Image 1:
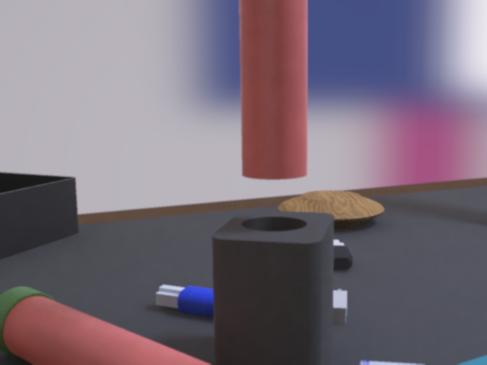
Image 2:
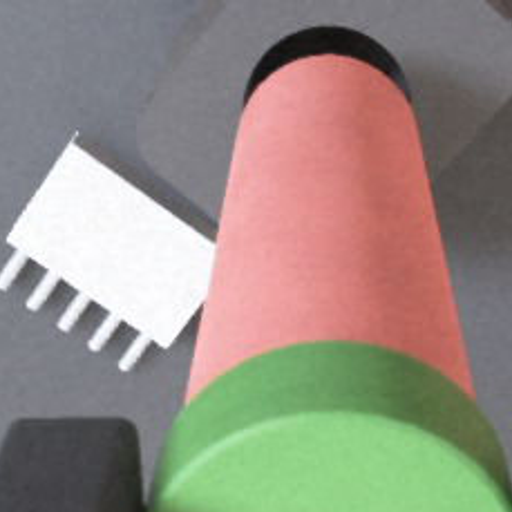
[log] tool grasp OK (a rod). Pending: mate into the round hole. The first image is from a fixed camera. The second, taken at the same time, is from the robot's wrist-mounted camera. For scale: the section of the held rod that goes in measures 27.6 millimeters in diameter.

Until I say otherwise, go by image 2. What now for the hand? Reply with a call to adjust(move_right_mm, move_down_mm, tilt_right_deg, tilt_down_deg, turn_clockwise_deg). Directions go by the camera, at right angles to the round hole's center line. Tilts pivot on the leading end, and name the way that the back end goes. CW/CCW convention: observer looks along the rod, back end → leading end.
adjust(0.0, 0.3, 0, 0, 0)
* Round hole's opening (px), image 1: [274, 223]
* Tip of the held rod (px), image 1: [274, 174]
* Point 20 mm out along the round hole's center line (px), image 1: [274, 177]
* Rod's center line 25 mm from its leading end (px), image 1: [274, 115]
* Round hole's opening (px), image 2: [327, 114]
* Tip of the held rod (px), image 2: [327, 148]
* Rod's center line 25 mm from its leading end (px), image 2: [328, 199]
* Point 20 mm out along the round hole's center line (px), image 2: [327, 147]
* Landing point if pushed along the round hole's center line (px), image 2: [327, 112]
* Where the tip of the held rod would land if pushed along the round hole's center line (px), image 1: [274, 223]
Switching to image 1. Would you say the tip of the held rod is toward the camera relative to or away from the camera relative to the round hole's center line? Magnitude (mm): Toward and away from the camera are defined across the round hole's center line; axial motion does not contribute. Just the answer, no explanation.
0.2 mm toward
